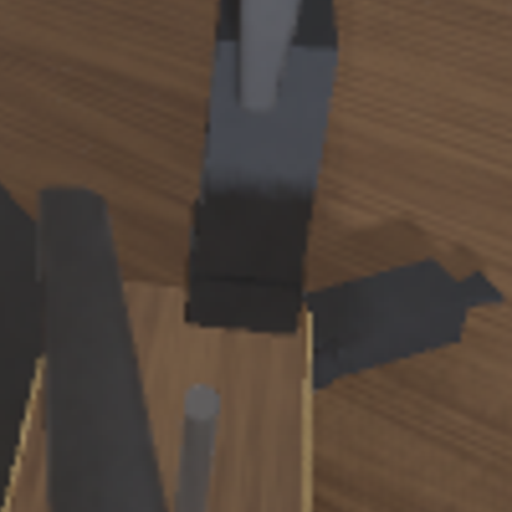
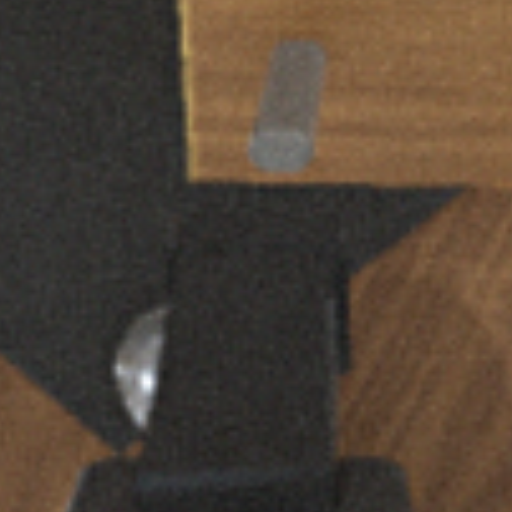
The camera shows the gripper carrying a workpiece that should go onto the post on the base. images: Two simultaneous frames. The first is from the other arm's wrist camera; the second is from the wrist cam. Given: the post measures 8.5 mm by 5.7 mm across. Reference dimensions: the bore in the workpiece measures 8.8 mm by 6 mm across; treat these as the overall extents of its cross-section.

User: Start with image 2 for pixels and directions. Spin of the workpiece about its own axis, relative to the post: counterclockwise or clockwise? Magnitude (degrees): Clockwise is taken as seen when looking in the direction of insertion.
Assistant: 2° counterclockwise
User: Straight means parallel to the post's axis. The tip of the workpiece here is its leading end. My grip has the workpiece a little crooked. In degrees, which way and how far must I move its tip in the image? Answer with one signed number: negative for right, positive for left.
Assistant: -3°
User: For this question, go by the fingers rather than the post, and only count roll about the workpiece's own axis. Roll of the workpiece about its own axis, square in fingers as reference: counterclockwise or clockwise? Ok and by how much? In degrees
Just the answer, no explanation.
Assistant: 2° counterclockwise
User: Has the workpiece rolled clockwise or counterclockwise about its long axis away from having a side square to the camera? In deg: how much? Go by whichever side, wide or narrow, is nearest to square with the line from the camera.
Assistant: 8° counterclockwise
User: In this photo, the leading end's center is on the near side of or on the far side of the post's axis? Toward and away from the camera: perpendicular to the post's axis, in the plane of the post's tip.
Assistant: Far side
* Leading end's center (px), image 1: (240, 289)
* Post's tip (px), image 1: (202, 401)
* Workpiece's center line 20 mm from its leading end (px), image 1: (254, 184)
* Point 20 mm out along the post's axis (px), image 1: (212, 314)
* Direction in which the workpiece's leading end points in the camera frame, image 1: [0.00, 0.84, 0.54]
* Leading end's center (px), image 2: (263, 273)
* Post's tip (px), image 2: (280, 153)
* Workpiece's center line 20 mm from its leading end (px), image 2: (256, 367)
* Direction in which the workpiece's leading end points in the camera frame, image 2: [0.00, -0.53, 0.85]
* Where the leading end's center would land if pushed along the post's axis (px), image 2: (281, 179)
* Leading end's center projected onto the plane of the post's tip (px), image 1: (225, 405)
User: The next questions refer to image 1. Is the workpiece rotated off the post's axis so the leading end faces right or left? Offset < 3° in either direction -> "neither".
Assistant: neither
